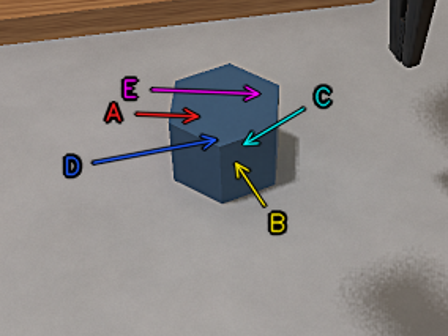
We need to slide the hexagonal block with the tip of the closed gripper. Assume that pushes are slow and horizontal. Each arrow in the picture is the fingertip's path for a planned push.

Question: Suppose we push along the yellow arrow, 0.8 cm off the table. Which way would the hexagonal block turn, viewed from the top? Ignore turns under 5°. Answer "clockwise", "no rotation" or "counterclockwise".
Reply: no rotation
